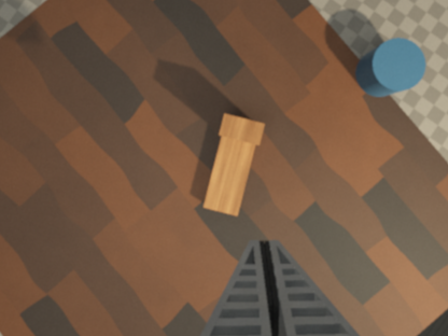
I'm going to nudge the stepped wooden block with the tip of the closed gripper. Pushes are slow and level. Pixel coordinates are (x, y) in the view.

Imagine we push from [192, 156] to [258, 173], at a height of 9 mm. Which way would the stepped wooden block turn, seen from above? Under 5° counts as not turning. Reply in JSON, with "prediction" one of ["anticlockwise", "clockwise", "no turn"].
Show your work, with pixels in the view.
In the view, it goes mostly right.
The center of mass is at [235, 152].
The push's line passes below the center of mass.
Pushing right, below the center of mass, turns it counterclockwise.
Answer: {"prediction": "anticlockwise"}
